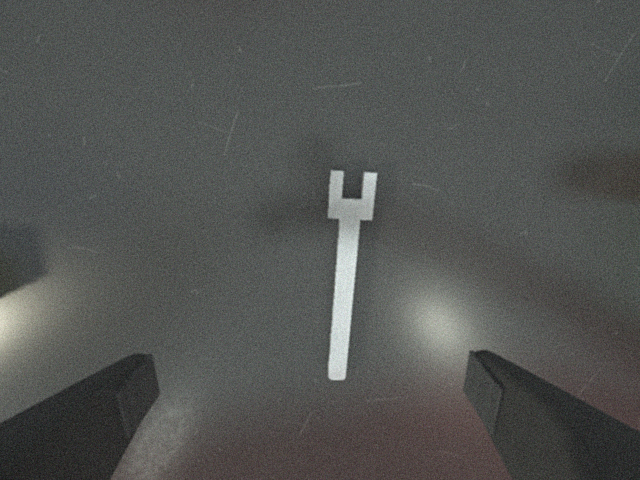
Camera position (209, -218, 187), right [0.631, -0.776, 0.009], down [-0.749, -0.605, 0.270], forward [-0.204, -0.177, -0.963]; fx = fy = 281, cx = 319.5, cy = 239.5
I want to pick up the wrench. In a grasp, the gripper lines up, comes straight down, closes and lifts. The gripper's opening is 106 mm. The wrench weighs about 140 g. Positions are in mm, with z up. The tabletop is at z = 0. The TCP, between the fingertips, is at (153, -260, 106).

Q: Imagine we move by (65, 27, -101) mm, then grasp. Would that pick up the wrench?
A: Yes.

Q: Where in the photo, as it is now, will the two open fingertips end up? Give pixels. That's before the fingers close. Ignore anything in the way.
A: (261, 165) and (430, 164)

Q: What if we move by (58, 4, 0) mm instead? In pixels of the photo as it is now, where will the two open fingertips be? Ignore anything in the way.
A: (245, 240) and (599, 238)

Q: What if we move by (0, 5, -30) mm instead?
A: (184, 319) and (424, 317)

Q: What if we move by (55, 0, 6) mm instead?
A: (245, 261) and (621, 258)
